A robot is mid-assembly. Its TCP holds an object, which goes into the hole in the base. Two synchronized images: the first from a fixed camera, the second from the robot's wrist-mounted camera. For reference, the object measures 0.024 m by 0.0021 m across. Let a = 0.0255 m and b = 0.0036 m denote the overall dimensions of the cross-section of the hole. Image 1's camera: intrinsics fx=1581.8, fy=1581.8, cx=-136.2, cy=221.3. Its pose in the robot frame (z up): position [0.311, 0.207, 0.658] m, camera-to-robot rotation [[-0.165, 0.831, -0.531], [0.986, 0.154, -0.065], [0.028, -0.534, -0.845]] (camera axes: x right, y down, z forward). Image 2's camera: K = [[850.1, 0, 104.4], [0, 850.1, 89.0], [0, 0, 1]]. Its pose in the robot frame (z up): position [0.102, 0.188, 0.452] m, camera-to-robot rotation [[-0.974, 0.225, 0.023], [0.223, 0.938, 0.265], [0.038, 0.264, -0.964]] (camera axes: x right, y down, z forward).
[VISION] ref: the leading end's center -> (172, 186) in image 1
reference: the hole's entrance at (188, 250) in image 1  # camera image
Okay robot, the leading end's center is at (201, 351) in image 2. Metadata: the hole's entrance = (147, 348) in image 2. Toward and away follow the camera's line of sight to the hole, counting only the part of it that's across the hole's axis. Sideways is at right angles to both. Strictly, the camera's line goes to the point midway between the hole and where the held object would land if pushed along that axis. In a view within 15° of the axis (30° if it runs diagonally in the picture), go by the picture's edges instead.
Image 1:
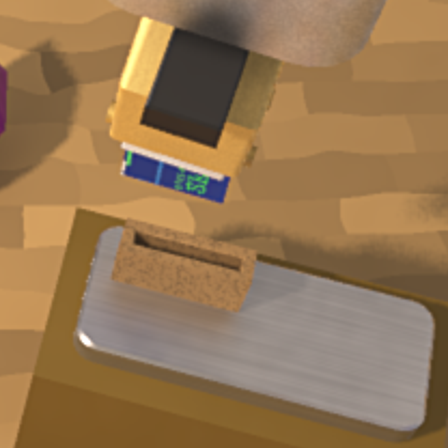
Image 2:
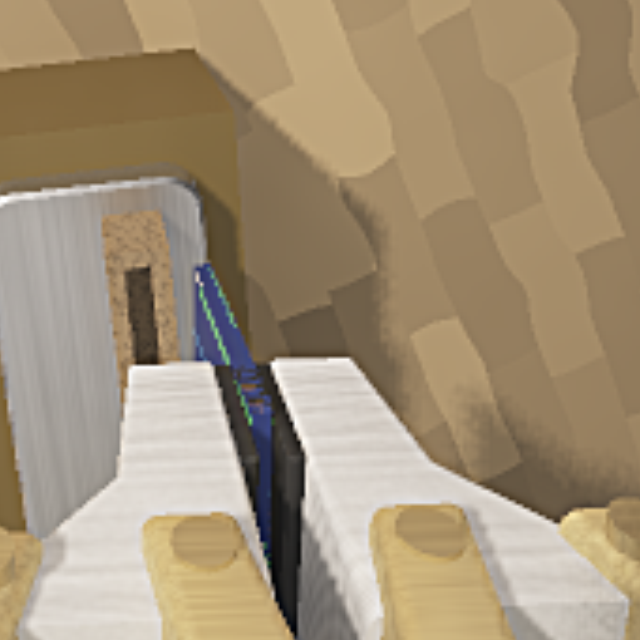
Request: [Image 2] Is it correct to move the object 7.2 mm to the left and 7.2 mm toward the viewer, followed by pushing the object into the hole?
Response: Not yet. That move goes the wrong way. Swing the object's back end 3 degrees away from the viewer, pivoting on its leading end. Twist it 5 degrees anticlockwise, as seen from its back end. Move the object 7.2 mm to the left and 7.2 mm away from the viewer. Then slide it straight in.
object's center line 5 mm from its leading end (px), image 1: (175, 173)
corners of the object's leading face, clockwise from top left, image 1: (123, 168), (224, 197), (222, 204), (120, 174)
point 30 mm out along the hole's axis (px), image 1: (216, 179)
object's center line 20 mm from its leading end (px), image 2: (233, 447)
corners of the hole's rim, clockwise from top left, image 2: (126, 271), (151, 268), (166, 421), (143, 424)
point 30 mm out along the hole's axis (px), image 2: (169, 496)
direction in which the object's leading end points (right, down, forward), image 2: [-0.06, -0.20, 0.98]
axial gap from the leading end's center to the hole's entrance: 14.5 mm
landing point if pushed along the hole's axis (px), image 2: (186, 295)
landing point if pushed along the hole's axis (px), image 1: (160, 219)
